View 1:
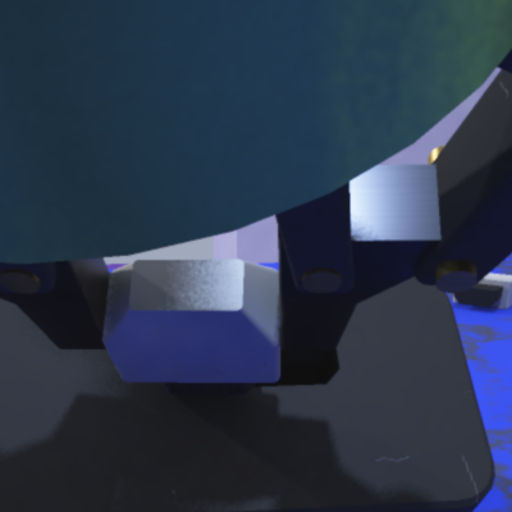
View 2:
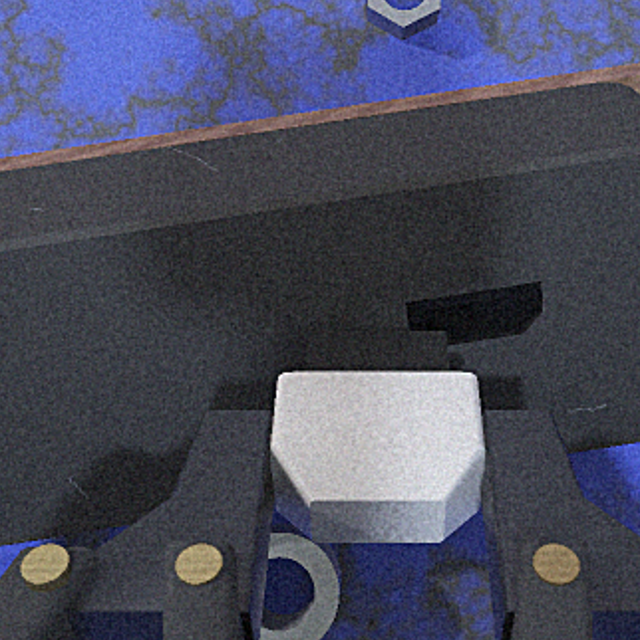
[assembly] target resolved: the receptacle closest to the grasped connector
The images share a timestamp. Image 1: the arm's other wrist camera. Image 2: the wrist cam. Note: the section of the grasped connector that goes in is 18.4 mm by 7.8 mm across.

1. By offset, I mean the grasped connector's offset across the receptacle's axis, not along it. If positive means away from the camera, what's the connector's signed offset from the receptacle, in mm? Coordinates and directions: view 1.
-4 mm
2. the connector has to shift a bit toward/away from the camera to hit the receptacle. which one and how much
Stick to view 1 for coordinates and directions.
away, 4 mm
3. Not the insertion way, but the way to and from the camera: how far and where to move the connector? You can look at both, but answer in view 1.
4 mm farther from the camera
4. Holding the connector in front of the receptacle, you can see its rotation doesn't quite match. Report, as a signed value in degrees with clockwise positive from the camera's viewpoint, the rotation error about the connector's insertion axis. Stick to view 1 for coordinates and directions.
+6 degrees
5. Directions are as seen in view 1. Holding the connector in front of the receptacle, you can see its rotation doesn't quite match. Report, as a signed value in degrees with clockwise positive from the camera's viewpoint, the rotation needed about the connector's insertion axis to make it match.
-6 degrees
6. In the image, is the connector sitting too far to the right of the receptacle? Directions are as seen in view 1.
No
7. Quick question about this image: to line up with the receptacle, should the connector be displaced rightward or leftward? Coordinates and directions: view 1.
It should be displaced rightward.
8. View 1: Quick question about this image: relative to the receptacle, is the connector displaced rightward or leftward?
It's displaced leftward.
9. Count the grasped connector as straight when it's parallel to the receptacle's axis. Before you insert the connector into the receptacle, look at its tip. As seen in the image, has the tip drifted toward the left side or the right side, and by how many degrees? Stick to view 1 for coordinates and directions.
The right side, 6 degrees
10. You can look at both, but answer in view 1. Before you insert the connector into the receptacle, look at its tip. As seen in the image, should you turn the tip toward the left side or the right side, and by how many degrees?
The left side, 6 degrees
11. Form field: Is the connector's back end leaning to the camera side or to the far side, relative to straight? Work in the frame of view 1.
The back end leans 10° to the camera side.
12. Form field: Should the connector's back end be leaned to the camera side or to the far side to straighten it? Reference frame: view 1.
The back end should be leaned 10° to the far side.
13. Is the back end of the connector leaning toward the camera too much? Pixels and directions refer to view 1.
Yes
